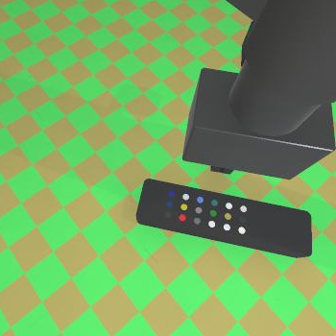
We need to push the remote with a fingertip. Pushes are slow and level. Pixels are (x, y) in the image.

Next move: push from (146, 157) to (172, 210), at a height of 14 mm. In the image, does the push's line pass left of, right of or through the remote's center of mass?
Left of it

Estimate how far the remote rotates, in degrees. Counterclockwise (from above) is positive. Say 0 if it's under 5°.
19
